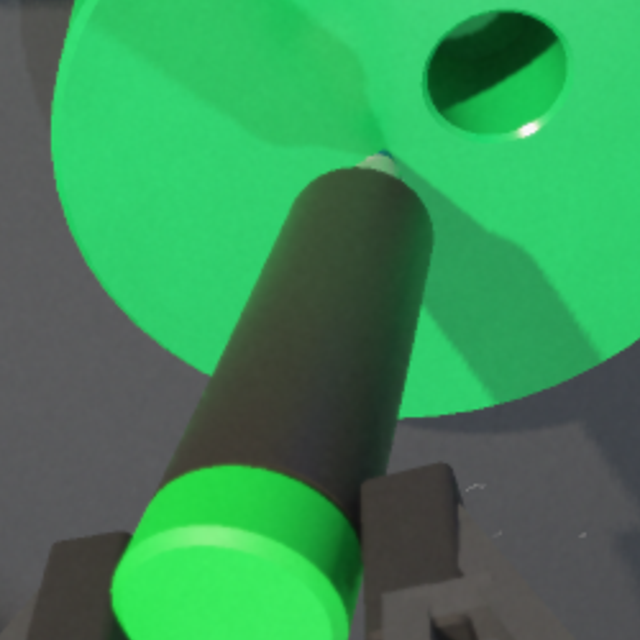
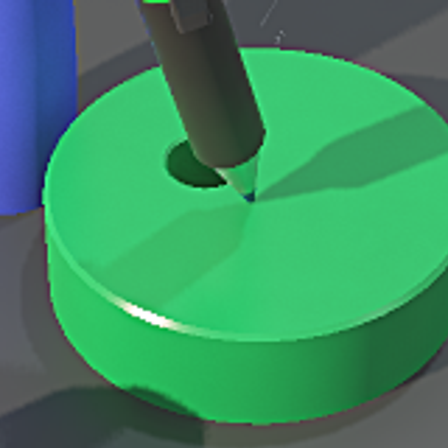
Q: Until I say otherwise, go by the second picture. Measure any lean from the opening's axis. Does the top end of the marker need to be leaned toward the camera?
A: No
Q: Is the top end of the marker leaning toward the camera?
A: Yes
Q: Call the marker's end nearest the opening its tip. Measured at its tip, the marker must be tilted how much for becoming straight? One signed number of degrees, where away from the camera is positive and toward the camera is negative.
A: -13°
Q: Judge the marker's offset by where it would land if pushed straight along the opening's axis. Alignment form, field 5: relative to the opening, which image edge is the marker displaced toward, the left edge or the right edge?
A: Right edge
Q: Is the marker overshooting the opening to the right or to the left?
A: right
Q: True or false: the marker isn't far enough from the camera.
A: True
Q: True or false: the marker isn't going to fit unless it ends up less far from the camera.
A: False
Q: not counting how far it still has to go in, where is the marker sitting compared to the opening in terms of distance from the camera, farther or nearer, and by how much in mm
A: nearer, 15.3 mm
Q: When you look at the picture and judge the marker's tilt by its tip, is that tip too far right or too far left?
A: The tip is too far right.
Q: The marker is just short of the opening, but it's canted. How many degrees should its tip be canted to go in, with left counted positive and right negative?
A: +13°
